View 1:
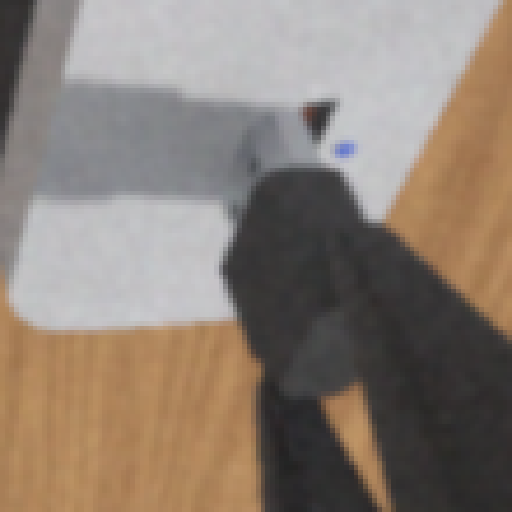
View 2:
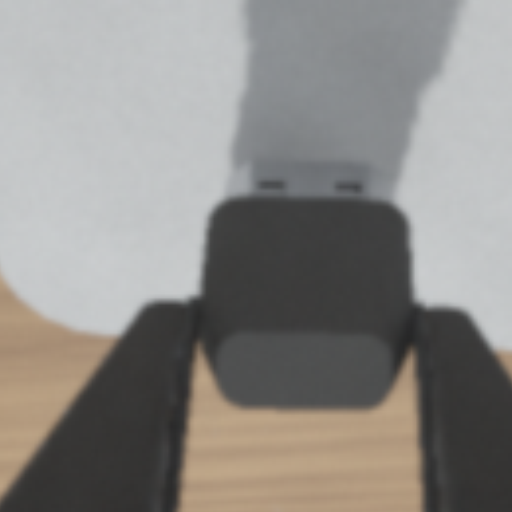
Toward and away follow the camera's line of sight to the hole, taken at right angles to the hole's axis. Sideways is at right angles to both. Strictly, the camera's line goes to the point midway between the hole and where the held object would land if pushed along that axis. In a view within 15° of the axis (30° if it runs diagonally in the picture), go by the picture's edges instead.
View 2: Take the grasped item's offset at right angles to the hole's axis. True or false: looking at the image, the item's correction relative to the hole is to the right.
True
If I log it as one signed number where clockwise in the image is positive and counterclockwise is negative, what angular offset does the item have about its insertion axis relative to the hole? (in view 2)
3°
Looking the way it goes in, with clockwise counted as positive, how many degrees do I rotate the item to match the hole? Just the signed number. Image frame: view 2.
-3
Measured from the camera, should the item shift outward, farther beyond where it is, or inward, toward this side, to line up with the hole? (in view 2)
Outward
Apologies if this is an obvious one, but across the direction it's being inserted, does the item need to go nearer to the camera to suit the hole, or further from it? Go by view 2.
further
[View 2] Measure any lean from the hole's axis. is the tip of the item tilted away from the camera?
yes
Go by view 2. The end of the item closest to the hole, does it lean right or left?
It leans left.
